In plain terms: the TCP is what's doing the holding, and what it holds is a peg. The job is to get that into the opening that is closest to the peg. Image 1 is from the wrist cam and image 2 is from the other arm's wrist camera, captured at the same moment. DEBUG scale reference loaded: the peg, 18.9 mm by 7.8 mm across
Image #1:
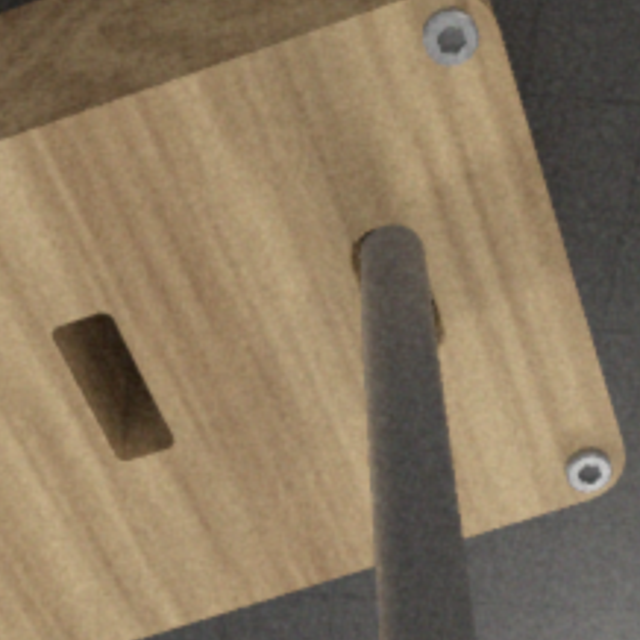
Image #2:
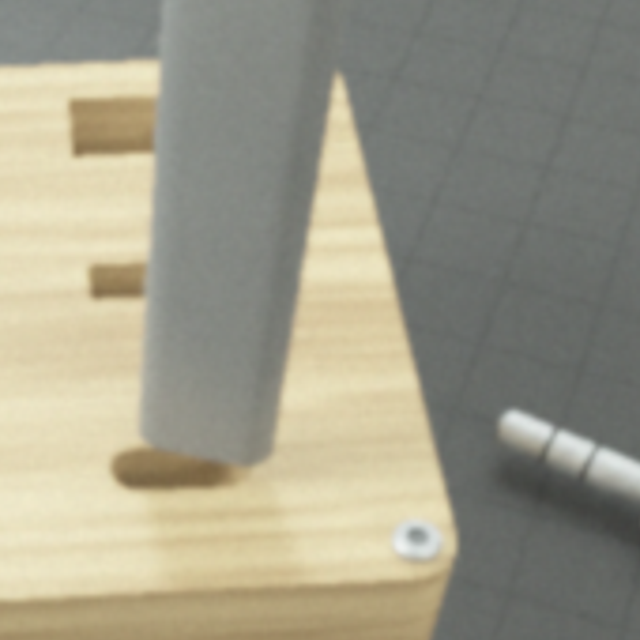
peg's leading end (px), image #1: [393, 296]
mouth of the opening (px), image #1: [398, 296]
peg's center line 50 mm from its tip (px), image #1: [414, 530]
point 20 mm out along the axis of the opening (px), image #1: [410, 378]
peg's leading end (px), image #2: [205, 437]
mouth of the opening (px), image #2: [180, 466]
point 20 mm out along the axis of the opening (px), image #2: [187, 358]
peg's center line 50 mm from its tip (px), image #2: [242, 105]
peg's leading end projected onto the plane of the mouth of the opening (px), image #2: [203, 464]
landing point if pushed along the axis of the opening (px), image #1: [390, 275]
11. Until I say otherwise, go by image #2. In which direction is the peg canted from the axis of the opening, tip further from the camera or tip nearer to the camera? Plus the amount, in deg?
nearer, 1°
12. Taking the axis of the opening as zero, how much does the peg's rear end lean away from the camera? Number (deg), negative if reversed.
1
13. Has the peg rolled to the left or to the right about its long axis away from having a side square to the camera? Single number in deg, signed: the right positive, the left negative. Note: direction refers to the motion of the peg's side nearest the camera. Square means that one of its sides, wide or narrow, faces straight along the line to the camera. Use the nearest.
-8
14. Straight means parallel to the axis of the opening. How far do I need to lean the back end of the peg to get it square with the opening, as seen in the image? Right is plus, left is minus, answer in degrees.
-2°
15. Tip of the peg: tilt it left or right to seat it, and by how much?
Right by 2°
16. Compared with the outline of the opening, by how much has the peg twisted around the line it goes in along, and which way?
Clockwise, 18°.
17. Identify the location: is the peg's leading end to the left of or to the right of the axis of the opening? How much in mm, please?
right, 3.1 mm
